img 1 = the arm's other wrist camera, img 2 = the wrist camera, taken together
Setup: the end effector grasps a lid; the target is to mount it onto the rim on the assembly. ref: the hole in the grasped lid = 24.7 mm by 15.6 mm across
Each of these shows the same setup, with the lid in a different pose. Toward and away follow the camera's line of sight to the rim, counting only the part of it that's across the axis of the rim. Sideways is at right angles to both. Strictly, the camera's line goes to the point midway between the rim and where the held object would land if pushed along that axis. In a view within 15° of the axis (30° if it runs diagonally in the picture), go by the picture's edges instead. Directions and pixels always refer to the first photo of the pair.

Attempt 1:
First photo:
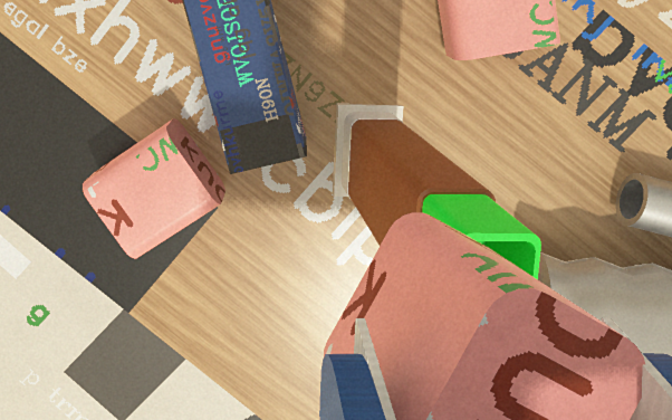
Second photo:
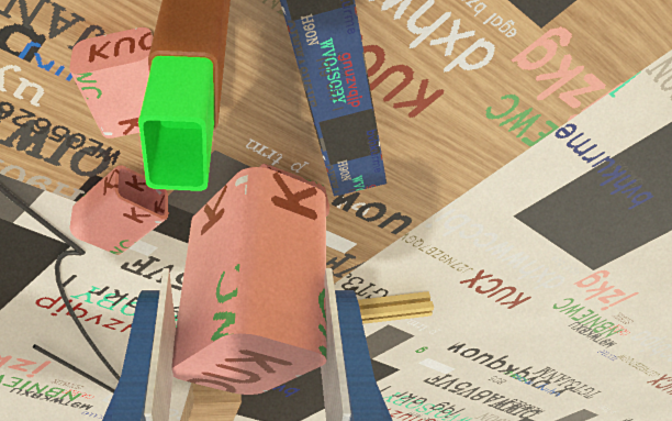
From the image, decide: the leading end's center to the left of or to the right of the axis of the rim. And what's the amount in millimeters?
Left, 12.2 mm
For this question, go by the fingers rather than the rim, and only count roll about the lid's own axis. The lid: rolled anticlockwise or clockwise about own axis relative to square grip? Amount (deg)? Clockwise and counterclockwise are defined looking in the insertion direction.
Clockwise, 29 degrees
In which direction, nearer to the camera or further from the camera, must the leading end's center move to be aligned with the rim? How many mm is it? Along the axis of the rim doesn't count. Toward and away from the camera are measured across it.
Further, 13.6 mm

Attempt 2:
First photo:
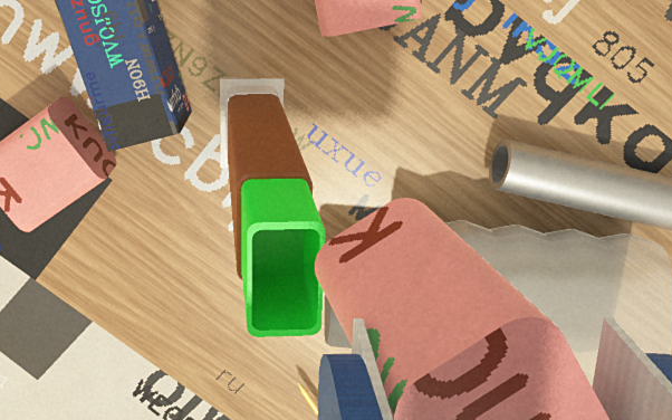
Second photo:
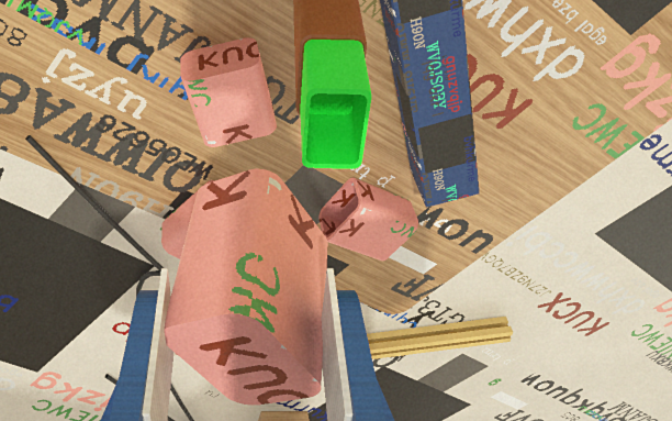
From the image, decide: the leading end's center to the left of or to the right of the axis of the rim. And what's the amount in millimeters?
Right, 17.5 mm
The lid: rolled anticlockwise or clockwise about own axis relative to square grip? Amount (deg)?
Anticlockwise, 31 degrees
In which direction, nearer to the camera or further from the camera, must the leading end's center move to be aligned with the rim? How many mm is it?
Further, 3.2 mm

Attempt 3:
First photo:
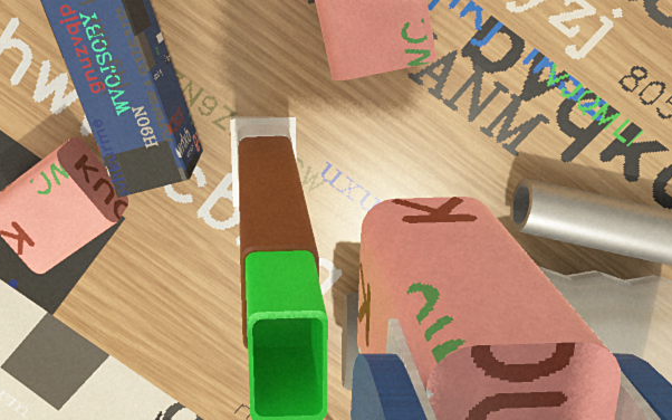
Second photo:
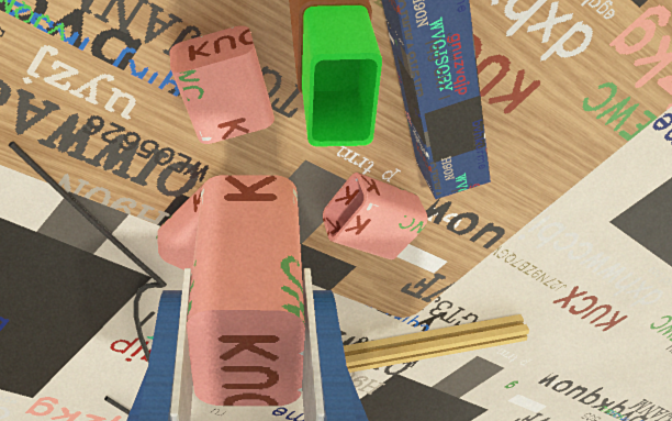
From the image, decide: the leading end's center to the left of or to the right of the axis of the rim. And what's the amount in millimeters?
Right, 24.5 mm
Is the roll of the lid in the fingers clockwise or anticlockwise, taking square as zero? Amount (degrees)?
Anticlockwise, 1 degree
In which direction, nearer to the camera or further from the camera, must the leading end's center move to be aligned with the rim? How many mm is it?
Further, 17.9 mm

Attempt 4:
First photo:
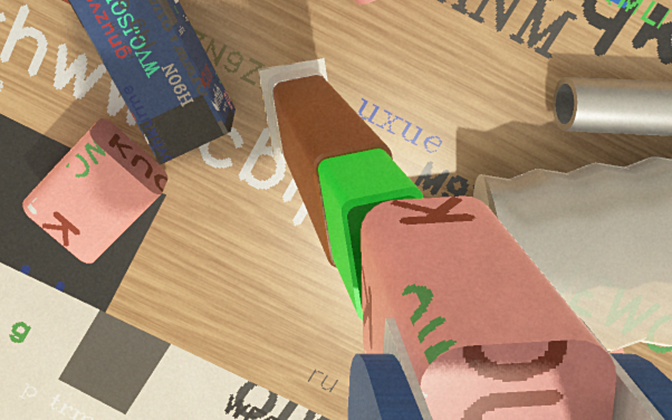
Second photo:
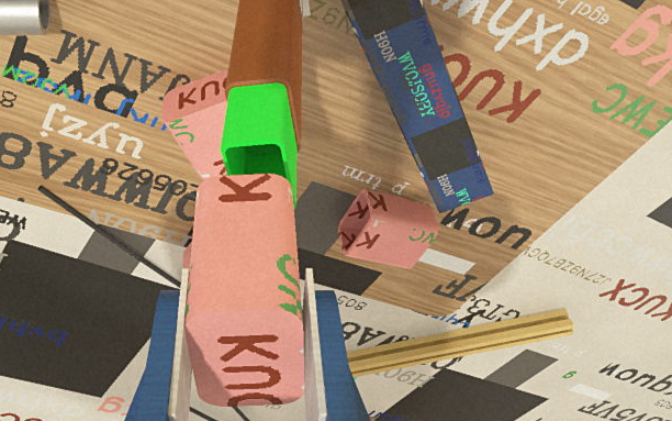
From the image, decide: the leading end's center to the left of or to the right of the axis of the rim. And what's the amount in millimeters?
Right, 2.4 mm
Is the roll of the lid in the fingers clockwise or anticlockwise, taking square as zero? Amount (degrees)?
Anticlockwise, 4 degrees
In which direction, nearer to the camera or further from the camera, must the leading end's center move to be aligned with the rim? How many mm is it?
Further, 0.4 mm
